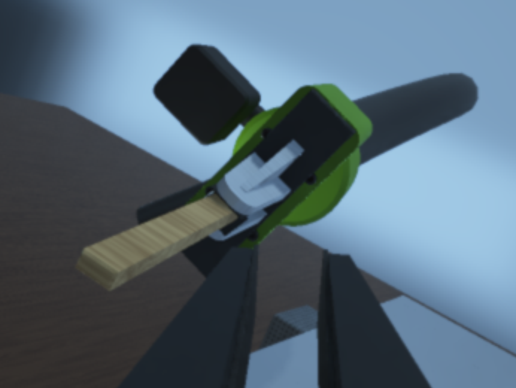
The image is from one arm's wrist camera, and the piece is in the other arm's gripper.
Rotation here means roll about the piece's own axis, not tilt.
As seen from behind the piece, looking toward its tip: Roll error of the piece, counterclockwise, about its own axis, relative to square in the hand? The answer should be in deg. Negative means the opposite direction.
-16
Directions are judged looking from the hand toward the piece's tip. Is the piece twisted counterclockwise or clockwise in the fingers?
clockwise
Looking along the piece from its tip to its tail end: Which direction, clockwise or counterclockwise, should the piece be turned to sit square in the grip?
clockwise
